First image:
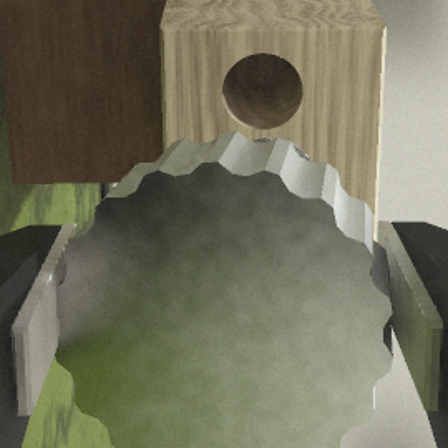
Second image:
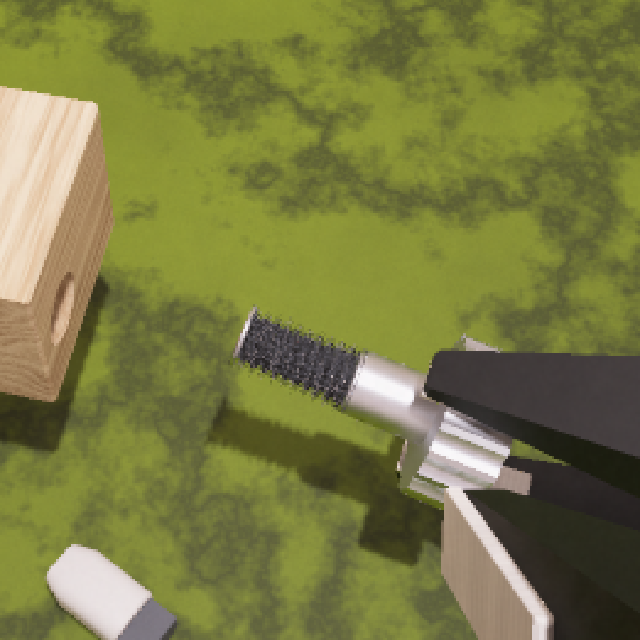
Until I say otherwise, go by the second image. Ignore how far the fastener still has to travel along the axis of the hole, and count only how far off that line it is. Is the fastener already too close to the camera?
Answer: No
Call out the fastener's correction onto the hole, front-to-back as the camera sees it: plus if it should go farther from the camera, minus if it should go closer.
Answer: -0.9 mm
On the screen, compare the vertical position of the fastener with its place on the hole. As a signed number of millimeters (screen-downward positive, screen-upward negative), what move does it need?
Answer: +1.9 mm
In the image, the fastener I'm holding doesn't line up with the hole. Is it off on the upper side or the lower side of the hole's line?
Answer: upper
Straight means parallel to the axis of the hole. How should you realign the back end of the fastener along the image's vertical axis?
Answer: Tilt it up
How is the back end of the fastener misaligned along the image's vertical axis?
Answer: Tilted down
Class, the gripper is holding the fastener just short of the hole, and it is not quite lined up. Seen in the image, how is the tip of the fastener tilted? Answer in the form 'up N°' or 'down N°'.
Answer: up 11.0°
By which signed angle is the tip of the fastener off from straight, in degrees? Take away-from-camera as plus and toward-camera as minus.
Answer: -3.8°
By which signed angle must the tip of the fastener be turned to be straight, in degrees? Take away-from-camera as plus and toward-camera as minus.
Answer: +3.8°
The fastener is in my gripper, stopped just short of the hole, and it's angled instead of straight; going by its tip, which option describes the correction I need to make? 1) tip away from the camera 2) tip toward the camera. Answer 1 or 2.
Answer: 1
